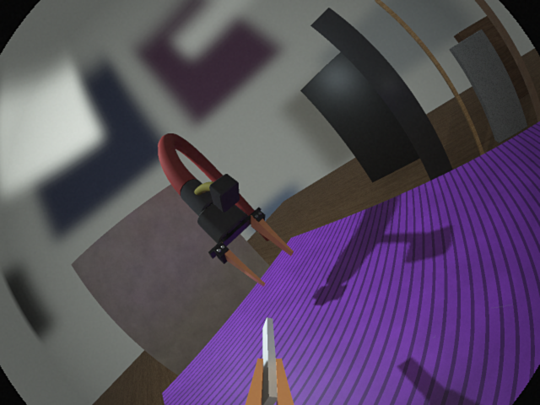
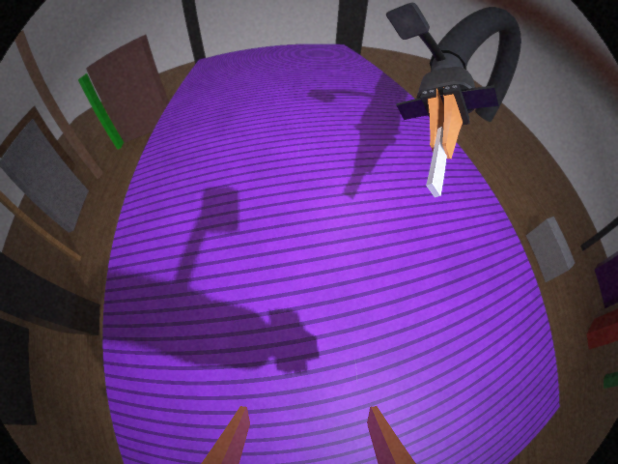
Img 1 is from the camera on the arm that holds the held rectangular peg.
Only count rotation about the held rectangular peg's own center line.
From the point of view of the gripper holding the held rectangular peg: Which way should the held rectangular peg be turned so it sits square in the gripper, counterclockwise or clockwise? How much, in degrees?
counterclockwise, 17°
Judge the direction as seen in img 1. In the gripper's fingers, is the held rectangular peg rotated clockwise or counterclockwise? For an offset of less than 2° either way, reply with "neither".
clockwise
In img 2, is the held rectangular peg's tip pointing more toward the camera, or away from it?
toward
